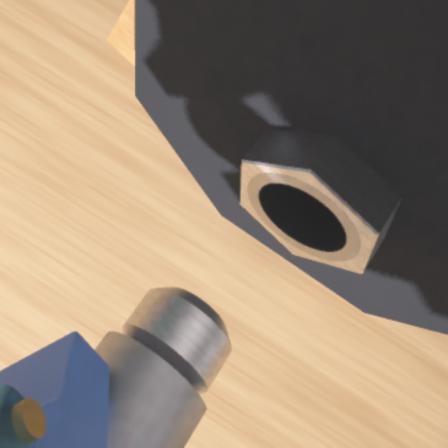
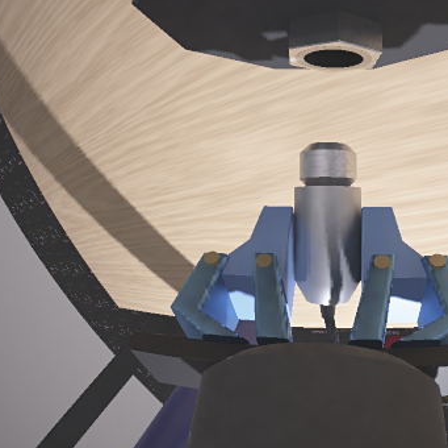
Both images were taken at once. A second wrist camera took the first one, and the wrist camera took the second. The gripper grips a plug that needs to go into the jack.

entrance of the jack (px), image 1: (300, 217)
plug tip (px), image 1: (196, 310)
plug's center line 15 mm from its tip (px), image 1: (151, 376)
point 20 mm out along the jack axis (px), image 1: (247, 293)
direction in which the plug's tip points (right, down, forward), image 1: [0.60, -0.65, 0.48]
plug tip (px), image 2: (328, 145)
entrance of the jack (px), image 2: (333, 59)
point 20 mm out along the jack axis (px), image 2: (332, 119)
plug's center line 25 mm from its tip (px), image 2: (327, 221)
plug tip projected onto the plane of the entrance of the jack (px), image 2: (329, 65)
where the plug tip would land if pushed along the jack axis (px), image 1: (271, 208)

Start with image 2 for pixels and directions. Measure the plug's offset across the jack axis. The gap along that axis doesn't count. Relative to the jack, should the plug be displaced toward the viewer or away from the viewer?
Toward the viewer

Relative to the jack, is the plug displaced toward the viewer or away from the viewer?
Away from the viewer

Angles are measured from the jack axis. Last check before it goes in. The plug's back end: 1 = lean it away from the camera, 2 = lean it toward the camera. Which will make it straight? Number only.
1

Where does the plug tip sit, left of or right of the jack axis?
left

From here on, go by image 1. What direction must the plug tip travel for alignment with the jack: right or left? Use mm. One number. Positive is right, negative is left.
5.7

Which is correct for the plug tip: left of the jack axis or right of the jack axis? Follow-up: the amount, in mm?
5.7 mm left
